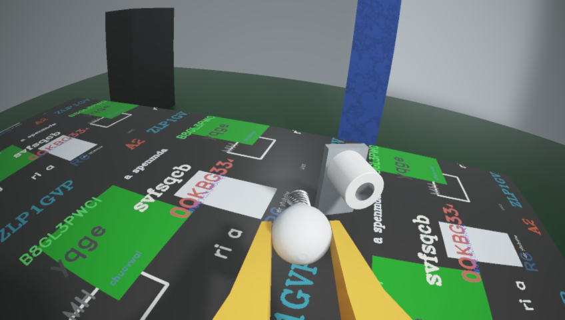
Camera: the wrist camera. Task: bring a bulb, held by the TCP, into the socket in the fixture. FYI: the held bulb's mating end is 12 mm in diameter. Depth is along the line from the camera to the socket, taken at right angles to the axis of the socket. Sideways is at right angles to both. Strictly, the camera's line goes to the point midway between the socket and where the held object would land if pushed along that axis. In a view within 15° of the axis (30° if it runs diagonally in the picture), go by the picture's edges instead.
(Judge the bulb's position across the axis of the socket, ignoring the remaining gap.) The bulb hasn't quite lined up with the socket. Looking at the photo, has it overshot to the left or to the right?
It has overshot to the left.
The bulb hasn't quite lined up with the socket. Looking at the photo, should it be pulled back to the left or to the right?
It should be pulled back to the right.
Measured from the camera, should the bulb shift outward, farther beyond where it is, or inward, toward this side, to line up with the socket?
Outward
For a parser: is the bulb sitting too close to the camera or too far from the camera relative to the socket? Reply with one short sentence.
It is too close to the camera.
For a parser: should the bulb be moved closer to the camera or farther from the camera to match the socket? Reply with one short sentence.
It should be moved farther from the camera.
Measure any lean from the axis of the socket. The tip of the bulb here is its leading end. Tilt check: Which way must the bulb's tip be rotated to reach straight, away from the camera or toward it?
The tip must be rotated 9.1° toward the camera.
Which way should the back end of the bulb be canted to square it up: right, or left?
It should be canted right.
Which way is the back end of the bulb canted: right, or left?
It's canted left.
